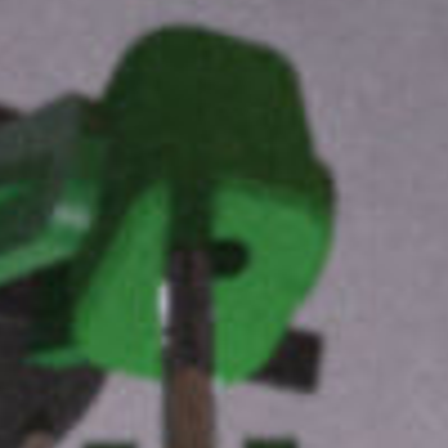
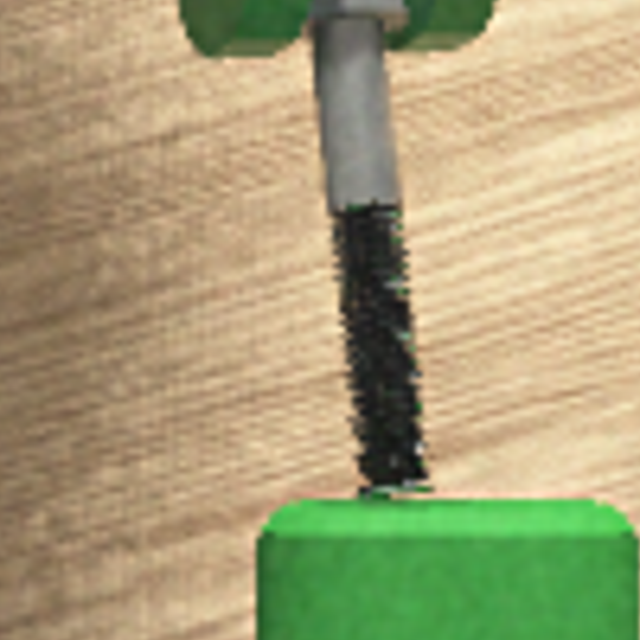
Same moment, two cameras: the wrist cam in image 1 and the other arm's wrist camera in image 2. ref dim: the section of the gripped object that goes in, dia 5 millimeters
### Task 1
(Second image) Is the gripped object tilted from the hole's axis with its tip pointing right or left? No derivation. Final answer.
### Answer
Right
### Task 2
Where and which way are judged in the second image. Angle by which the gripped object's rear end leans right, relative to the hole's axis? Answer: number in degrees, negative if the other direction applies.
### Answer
-7
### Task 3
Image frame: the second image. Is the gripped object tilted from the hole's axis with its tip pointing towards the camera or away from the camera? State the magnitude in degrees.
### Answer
4° towards
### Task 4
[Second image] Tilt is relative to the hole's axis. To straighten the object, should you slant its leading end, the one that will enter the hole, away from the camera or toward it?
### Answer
away
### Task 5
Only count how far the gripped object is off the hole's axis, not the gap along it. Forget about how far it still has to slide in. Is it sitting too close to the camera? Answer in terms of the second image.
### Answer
Yes
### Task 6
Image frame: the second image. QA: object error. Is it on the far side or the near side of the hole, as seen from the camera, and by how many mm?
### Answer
Near side, 1.7 mm
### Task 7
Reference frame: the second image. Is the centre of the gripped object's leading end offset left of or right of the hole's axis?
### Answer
Left
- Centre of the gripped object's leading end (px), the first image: (187, 267)
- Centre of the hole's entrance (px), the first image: (224, 258)
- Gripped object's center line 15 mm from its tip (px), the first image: (188, 376)
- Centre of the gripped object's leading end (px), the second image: (395, 495)
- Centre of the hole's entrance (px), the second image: (449, 502)
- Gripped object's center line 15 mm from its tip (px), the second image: (368, 236)
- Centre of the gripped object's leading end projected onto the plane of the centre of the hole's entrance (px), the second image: (395, 503)
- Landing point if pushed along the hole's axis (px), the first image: (187, 263)
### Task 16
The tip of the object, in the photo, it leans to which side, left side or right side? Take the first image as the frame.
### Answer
right
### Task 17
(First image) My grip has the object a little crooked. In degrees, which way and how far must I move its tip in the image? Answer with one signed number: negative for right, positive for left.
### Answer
4°
